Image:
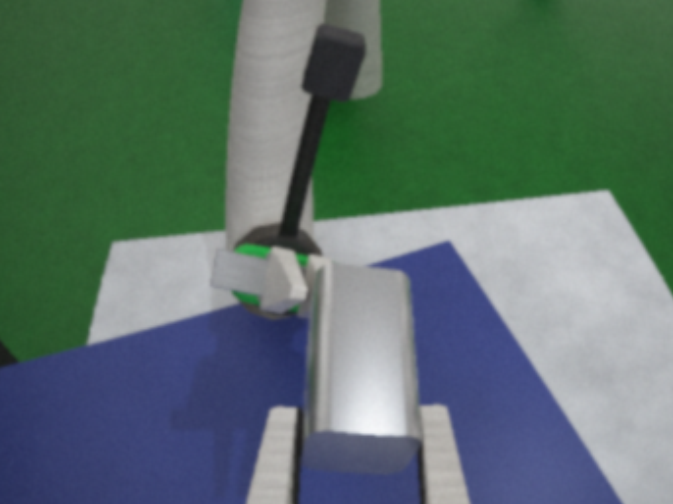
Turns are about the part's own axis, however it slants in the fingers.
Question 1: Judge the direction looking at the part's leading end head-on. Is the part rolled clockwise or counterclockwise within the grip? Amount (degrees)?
counterclockwise, 12 degrees
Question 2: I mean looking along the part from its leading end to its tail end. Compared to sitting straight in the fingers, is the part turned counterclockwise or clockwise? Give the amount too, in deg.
counterclockwise, 12 degrees
